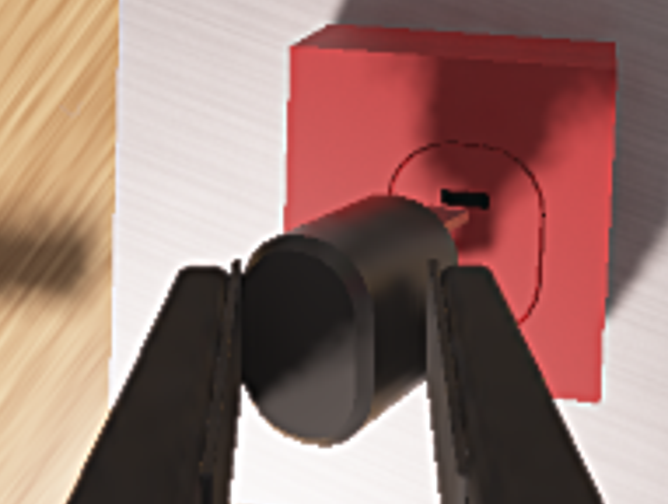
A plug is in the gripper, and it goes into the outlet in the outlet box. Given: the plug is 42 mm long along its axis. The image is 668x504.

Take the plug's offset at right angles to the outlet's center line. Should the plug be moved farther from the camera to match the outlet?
No
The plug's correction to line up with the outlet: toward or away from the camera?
Toward
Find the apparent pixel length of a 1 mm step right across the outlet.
6.7
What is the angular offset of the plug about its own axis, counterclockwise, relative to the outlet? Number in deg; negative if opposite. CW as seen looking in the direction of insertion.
2
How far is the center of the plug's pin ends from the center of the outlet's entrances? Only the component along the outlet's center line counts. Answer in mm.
6 mm
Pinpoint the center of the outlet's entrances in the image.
(463, 240)
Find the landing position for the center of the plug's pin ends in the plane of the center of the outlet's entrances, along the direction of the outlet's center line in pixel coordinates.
(453, 243)
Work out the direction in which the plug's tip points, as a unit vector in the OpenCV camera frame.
[0.51, -0.02, 0.86]
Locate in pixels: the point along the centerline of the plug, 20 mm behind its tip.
(385, 292)
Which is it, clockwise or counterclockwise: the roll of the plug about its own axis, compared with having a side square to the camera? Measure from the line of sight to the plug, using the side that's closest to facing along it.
Clockwise
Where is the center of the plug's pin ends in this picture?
(448, 254)
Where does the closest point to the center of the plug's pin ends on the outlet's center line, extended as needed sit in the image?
(459, 251)
